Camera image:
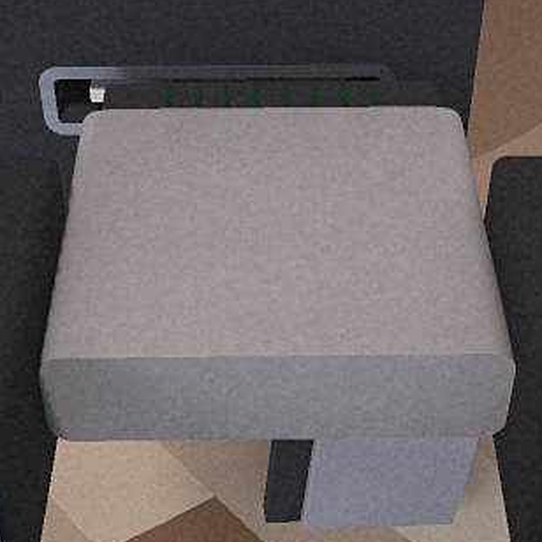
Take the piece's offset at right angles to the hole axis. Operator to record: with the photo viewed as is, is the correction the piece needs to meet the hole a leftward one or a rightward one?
Leftward
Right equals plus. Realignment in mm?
-4 mm
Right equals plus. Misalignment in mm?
4 mm
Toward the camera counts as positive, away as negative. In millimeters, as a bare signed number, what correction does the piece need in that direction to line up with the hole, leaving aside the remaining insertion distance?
-1
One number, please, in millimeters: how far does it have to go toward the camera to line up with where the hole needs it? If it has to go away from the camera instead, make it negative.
-1 mm
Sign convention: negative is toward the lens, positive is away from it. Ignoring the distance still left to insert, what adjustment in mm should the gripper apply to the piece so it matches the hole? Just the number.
1
